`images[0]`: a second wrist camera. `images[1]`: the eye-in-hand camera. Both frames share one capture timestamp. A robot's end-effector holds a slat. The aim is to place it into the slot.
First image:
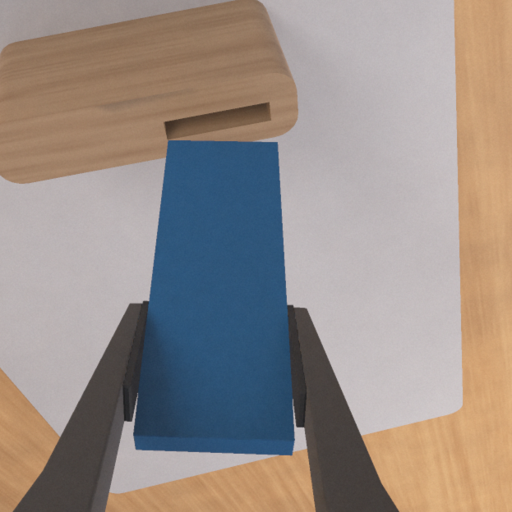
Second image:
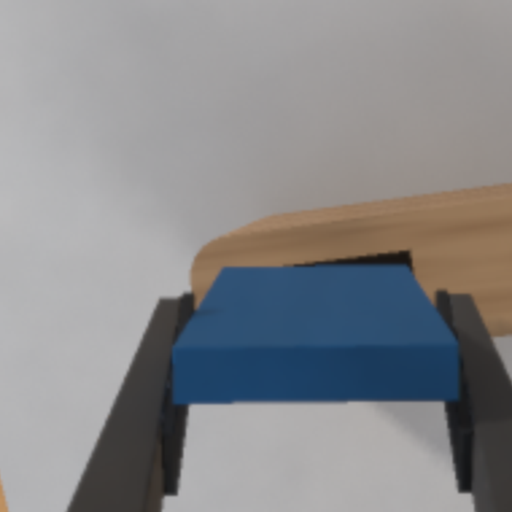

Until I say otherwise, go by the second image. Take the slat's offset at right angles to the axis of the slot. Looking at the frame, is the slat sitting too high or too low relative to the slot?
Too high
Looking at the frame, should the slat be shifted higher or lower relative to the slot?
Lower
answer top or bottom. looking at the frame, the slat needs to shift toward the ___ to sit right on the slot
bottom
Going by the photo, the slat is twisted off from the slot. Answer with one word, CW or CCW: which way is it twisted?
CW
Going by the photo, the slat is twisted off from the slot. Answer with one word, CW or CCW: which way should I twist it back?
CCW
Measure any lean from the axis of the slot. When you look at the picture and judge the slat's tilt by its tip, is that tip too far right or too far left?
The tip is too far left.
